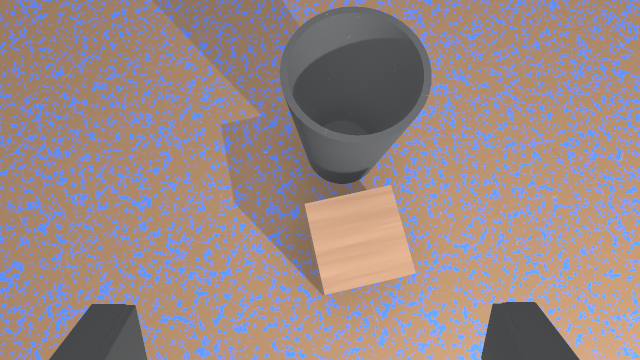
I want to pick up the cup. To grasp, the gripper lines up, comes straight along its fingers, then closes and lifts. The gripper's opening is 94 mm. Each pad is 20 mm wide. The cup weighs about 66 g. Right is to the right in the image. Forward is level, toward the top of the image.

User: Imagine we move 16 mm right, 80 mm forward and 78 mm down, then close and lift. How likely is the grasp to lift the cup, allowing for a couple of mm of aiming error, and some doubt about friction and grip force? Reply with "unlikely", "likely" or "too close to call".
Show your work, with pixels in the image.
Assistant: Open fingertips: (252, 150) and (440, 150)
Their height above the table: 82 mm
Way in: clear.
The fingers overlap it by 20 mm from their tips.
They meet a corner or a slope.
That's too steep for friction to hold.
Answer: unlikely
